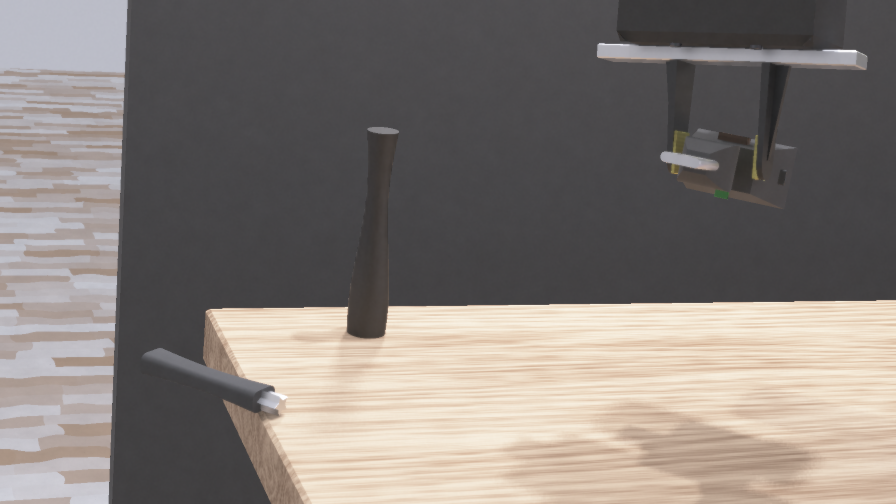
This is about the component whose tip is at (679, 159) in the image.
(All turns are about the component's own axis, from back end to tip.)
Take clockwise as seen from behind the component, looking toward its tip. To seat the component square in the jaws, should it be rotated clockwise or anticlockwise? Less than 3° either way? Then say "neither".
clockwise
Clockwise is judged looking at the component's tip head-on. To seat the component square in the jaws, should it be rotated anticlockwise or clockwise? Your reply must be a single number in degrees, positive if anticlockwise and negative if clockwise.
+7.7
